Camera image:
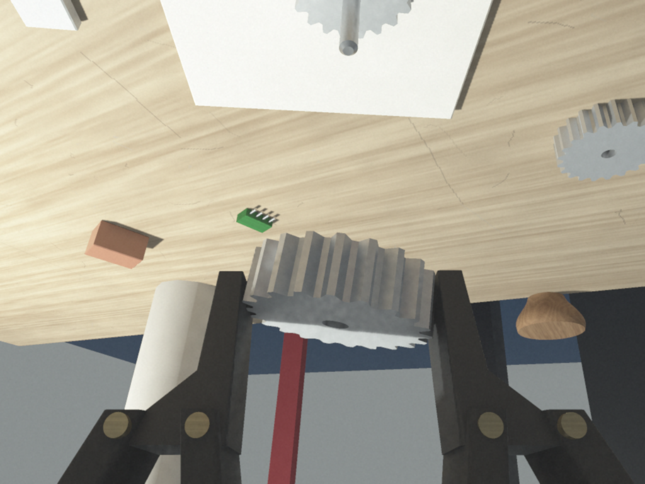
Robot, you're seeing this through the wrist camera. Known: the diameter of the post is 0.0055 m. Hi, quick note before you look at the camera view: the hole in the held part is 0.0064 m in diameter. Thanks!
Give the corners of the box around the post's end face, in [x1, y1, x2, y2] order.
[342, 46, 353, 55]
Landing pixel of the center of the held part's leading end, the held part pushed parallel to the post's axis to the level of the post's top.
(354, 83)
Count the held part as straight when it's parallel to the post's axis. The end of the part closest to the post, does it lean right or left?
It leans right.
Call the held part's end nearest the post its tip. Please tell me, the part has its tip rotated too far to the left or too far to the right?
Too far to the right.
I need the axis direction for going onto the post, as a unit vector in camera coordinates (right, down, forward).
[0.07, -0.88, 0.46]
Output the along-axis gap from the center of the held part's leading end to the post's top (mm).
63.1 mm
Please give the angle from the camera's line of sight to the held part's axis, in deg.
70°
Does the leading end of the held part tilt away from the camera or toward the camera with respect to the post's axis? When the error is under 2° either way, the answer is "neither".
Toward
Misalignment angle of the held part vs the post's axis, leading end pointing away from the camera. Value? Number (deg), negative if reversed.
-3
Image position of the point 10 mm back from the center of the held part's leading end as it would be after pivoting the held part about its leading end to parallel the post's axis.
(341, 311)
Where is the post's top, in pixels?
(348, 51)
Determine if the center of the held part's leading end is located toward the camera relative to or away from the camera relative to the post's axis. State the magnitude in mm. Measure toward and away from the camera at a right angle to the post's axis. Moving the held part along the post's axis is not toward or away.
Away, 11.8 mm
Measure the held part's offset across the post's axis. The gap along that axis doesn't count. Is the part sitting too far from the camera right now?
Yes
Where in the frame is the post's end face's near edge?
(348, 46)
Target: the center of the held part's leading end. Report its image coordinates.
(343, 272)
